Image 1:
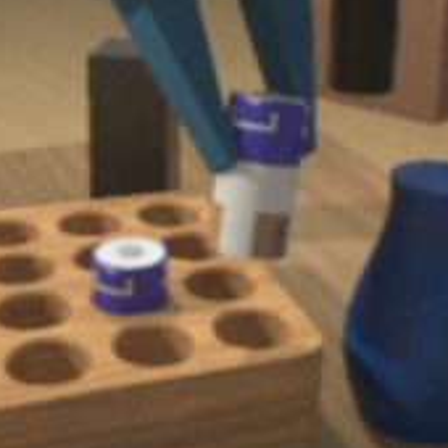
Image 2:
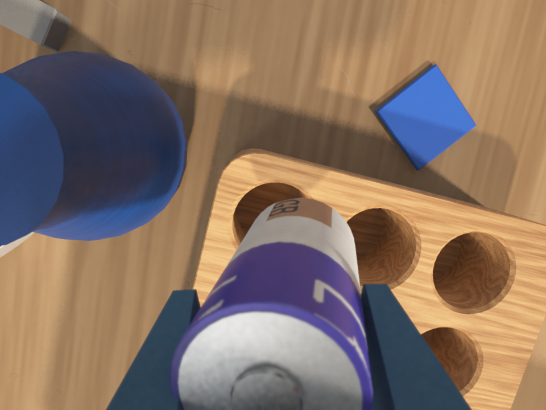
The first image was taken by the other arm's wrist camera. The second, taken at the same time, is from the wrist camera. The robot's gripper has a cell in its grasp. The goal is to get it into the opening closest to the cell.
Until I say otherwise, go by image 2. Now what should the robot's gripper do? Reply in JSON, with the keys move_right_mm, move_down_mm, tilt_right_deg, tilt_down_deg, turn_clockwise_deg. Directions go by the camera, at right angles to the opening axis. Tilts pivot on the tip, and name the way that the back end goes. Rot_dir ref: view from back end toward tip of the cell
{"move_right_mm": -4.0, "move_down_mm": 0.3, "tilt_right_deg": 12, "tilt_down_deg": -6, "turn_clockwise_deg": 0}
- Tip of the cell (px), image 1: [247, 250]
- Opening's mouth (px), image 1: [254, 327]
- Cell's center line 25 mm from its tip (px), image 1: [258, 174]
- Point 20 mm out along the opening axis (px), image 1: [255, 272]
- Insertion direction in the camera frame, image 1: [-0.02, 0.96, 0.28]
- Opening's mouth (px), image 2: [275, 225]
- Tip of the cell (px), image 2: [300, 249]
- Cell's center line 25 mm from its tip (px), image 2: [289, 299]
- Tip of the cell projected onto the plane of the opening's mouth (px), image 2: [287, 224]
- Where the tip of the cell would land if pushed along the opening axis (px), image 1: [244, 330]
